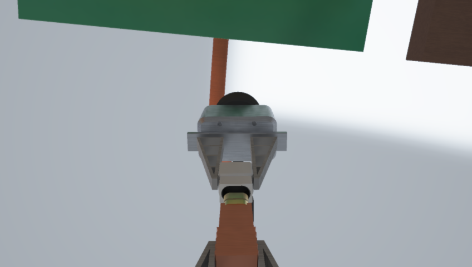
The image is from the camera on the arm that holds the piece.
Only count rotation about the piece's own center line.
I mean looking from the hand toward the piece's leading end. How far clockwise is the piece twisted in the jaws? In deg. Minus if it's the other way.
0
